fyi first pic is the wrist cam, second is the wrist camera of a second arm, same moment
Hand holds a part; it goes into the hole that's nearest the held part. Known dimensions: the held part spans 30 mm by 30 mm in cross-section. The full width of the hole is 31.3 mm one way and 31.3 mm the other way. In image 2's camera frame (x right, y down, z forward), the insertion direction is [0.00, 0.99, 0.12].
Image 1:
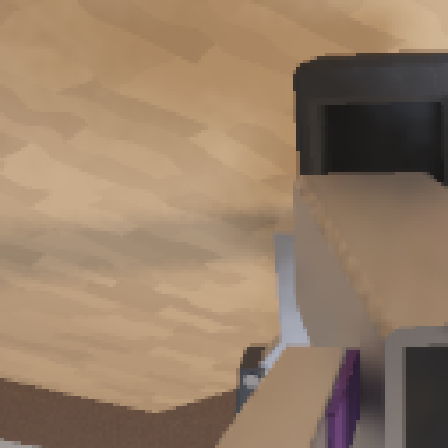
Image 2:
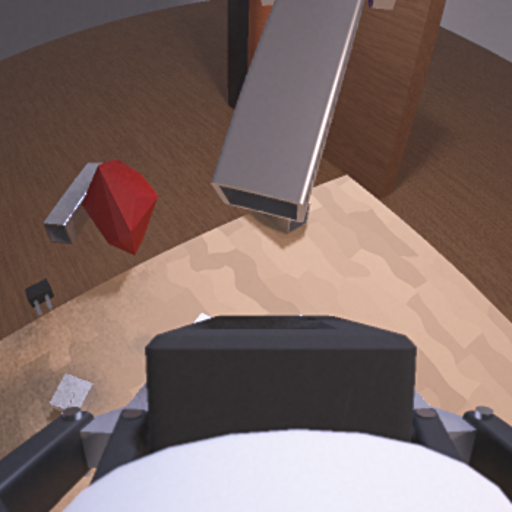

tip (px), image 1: (363, 240)
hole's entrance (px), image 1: (381, 164)
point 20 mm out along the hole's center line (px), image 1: (373, 178)
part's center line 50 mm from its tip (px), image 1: (409, 304)
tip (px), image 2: (260, 203)
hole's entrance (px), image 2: (263, 317)
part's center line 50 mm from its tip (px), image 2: (298, 78)
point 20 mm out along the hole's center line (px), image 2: (263, 261)
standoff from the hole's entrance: 38.8 mm
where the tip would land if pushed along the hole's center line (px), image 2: (260, 319)
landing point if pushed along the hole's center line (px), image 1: (379, 205)
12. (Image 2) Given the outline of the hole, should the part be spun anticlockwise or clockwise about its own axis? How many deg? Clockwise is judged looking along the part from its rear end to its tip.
anticlockwise, 3°
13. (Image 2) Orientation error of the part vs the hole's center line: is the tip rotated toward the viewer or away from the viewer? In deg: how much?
0°
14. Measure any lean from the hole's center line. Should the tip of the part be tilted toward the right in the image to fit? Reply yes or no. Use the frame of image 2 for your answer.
yes
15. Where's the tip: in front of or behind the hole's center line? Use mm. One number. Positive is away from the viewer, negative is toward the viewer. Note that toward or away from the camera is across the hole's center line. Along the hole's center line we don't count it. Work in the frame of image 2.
-10.5
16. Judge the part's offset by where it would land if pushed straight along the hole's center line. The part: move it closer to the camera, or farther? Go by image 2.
Farther
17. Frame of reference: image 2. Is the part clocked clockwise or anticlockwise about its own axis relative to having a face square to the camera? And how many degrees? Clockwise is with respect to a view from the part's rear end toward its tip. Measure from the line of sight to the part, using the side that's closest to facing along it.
clockwise, 8°
